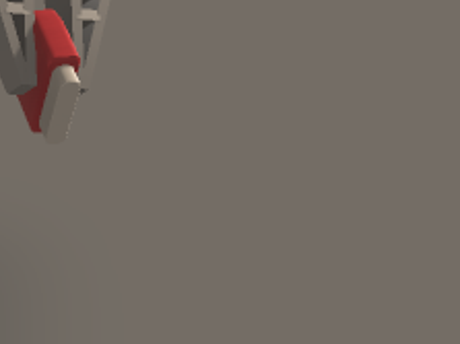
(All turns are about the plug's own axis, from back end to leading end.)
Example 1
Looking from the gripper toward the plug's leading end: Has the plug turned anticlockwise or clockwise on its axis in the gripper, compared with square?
clockwise
